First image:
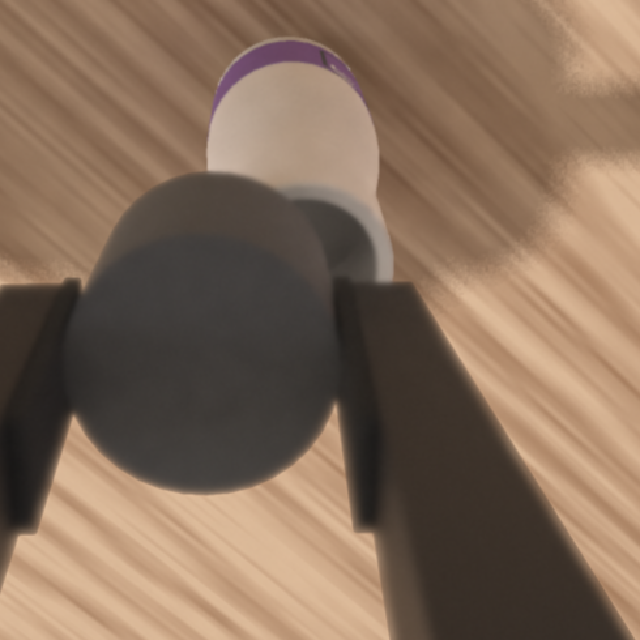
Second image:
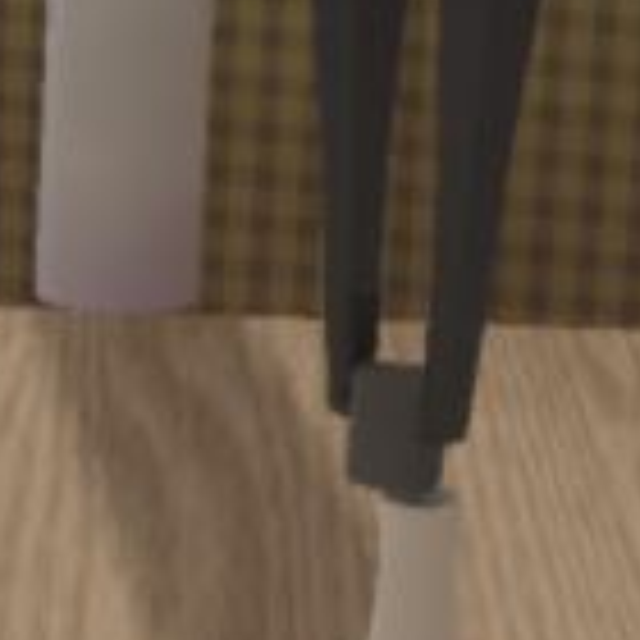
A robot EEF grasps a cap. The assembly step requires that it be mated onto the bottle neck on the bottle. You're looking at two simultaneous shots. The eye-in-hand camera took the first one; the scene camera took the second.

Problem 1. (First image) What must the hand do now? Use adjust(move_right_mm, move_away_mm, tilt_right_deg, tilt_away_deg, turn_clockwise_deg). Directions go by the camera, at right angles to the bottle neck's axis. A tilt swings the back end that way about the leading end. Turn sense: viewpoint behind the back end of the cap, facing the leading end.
adjust(8.1, -0.6, 1, 3, 0)
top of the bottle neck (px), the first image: (304, 268)
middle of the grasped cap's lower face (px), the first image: (214, 282)
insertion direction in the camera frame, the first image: [0.00, -0.36, 0.93]
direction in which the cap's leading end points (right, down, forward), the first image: [0.01, -0.30, 0.95]
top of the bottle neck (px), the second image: (422, 496)
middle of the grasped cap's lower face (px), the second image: (392, 478)
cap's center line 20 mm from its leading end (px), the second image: (401, 384)
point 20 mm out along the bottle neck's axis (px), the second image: (428, 403)
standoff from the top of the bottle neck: 2 mm
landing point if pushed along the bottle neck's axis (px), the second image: (392, 487)
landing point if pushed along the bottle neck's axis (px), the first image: (215, 275)
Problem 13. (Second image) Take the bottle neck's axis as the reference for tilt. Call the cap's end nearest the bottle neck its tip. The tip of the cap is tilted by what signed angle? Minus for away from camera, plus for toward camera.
+3°
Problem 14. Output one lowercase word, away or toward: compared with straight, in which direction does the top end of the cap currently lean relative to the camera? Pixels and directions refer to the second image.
away
